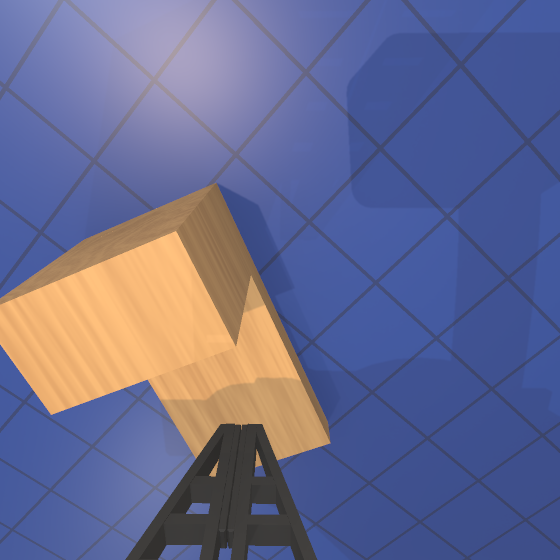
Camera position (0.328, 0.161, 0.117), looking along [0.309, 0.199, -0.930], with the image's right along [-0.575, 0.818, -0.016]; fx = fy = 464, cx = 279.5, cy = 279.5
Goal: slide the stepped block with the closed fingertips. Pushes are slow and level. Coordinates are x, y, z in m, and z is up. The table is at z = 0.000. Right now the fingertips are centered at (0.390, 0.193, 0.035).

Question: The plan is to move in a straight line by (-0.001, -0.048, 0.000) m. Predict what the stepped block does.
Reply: It slides, and turns clockwise by about 25° (seen from above).

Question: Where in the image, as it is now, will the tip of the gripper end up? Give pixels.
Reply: (39, 314)

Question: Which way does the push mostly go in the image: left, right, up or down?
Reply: left
